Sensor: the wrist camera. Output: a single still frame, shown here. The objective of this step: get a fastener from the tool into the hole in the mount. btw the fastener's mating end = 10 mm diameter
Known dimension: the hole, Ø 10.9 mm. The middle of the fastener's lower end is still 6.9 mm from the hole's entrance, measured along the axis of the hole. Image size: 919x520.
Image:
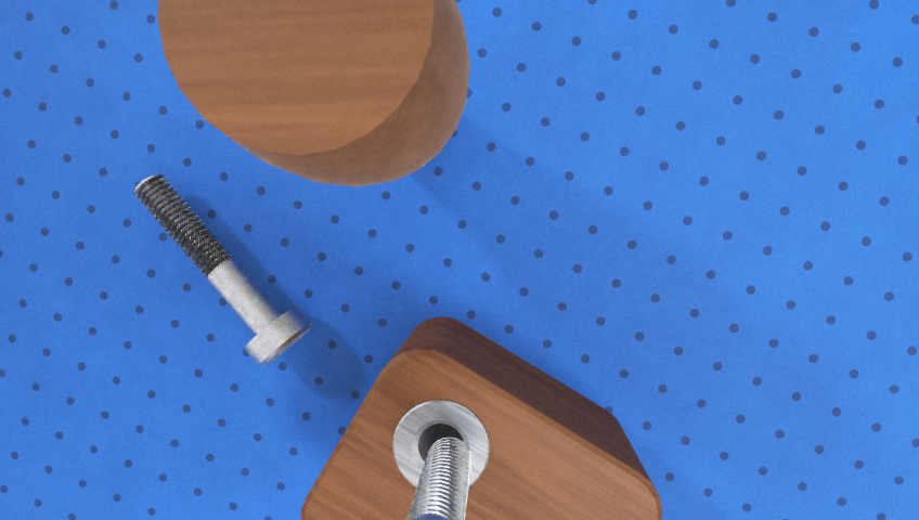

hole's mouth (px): (440, 448)
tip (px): (450, 457)
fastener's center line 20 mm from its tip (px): (439, 502)
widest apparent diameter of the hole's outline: 47 px
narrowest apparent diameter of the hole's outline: 45 px
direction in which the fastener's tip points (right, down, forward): [0.07, -0.08, 0.99]
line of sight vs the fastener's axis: 24°
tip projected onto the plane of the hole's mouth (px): (452, 445)
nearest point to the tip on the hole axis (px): (436, 461)
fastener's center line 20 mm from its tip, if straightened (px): (439, 502)

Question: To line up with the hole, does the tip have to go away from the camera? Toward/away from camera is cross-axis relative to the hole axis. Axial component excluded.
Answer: yes

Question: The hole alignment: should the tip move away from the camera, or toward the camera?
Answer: away

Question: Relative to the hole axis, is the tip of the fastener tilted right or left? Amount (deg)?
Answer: 0°

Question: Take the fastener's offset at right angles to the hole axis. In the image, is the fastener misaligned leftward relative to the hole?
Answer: No

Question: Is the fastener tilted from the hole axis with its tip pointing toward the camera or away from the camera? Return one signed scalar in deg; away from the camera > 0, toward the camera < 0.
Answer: 0
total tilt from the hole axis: 0°
